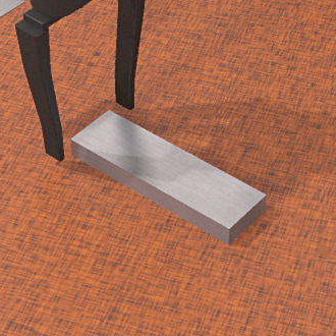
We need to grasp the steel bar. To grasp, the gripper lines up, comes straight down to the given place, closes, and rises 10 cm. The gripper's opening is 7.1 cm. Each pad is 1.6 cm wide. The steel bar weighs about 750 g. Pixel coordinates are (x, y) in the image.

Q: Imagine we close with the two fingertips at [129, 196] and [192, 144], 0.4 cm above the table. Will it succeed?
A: Yes.
